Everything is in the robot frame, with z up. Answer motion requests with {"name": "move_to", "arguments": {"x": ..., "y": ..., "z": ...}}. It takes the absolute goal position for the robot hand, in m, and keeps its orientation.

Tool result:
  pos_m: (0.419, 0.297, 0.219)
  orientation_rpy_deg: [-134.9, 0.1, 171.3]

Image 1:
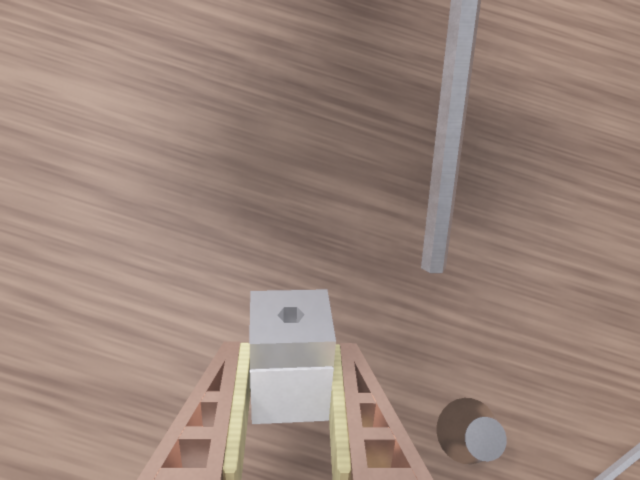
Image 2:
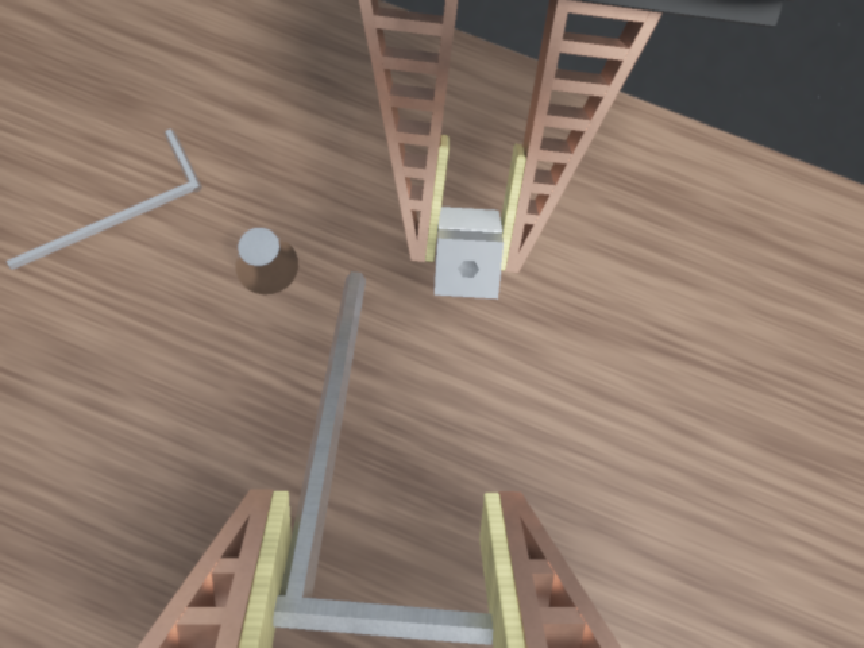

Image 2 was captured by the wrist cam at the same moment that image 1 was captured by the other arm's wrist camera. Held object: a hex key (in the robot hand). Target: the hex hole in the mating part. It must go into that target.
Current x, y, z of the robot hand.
(0.419, 0.297, 0.219)
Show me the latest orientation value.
[-134.9, 0.1, 171.3]
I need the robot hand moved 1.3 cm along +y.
{"name": "move_to", "arguments": {"x": 0.419, "y": 0.310, "z": 0.219}}
